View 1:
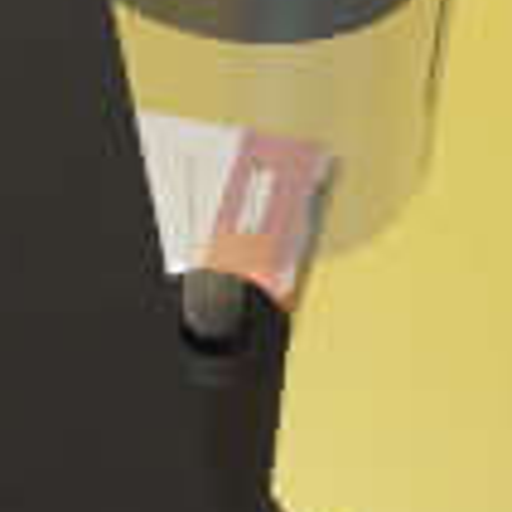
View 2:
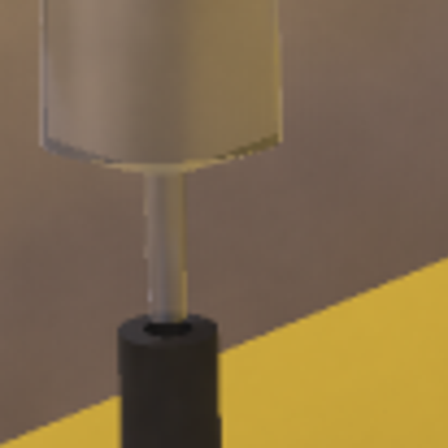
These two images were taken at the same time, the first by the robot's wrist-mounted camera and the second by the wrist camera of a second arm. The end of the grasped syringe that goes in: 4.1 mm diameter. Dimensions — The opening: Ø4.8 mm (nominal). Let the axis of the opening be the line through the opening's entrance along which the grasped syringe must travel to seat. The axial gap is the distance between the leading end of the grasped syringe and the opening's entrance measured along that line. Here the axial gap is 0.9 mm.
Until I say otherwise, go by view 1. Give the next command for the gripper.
It's lined up and straight, so slide it straight in.
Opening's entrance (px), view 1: (212, 326)
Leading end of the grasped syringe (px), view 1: (211, 316)
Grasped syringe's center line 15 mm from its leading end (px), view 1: (228, 138)
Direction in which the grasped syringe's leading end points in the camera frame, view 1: [0.00, 0.82, 0.57]
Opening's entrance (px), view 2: (168, 328)
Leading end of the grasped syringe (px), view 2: (166, 318)
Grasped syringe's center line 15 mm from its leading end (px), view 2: (162, 154)
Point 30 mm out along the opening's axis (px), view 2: (161, 6)
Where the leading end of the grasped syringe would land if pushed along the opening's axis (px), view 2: (167, 328)
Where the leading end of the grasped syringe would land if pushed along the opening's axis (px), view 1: (210, 326)
